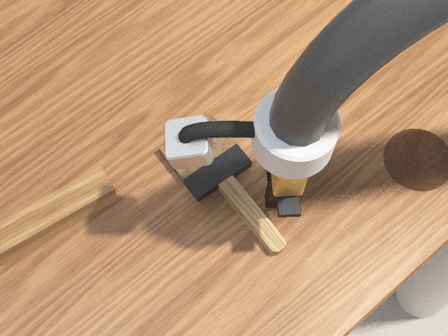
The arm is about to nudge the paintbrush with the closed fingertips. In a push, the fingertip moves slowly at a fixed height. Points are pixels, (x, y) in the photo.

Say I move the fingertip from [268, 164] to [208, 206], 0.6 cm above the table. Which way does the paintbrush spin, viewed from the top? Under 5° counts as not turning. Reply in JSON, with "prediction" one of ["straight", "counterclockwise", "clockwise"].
{"prediction": "clockwise"}
